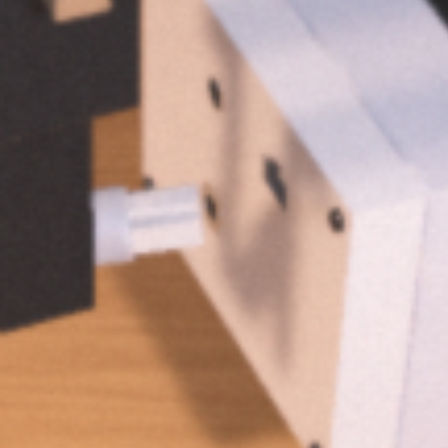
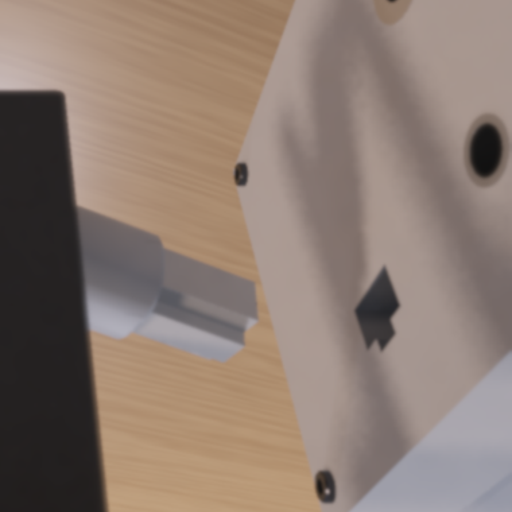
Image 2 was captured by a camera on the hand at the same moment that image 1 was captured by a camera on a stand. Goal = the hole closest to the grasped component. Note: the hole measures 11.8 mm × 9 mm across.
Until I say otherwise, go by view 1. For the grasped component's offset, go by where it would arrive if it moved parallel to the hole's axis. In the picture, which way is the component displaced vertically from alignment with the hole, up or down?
Down
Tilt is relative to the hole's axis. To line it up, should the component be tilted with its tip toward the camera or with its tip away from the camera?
Tilt it 21° with its tip away from the camera.
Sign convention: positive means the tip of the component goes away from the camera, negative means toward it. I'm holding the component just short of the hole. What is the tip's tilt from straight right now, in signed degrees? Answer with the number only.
-21
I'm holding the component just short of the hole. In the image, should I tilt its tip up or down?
Up
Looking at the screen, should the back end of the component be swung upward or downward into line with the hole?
downward
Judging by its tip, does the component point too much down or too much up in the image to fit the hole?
down
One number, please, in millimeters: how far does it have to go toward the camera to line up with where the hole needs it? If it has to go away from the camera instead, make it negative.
-2.6 mm
